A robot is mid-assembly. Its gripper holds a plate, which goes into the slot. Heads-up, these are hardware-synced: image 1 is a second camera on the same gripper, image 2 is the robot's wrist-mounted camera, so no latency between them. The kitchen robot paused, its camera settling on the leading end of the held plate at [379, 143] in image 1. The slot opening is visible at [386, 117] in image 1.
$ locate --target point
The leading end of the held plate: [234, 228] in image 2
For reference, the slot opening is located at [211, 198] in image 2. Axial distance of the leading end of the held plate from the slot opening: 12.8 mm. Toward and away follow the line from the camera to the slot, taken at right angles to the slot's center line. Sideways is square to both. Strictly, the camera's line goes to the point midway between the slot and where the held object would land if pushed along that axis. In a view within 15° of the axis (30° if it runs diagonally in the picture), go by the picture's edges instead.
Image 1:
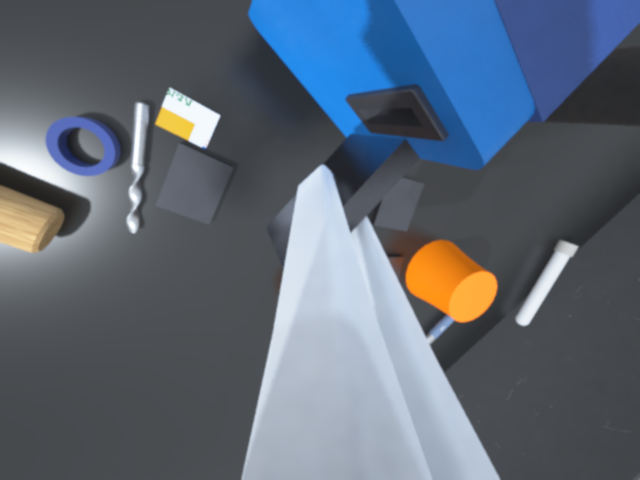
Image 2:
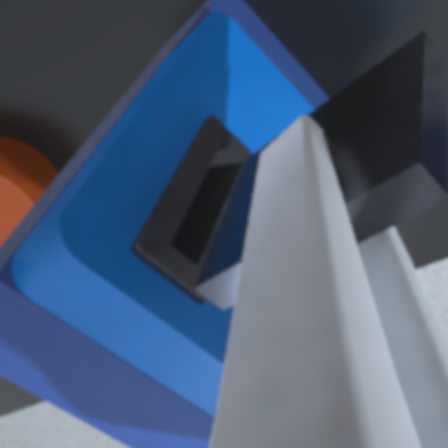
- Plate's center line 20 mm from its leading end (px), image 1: [336, 191]
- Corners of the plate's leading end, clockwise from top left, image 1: [350, 133], [406, 138], [420, 157], [362, 147]
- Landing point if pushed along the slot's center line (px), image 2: [195, 252]
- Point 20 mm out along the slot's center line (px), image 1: [347, 158]
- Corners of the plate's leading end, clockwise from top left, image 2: [244, 160], [266, 180], [223, 310], [193, 289]
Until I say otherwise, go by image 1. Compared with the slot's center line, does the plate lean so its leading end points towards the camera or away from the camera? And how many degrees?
0 degrees
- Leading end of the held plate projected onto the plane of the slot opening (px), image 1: [408, 112]
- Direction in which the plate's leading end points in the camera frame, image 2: [-0.71, 0.38, 0.59]
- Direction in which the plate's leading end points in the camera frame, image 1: [0.67, -0.73, -0.07]
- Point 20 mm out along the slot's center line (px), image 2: [271, 157]
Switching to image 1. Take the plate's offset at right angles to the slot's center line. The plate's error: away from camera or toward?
Toward the camera.
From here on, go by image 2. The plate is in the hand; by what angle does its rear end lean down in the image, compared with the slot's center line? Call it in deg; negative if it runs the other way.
-1
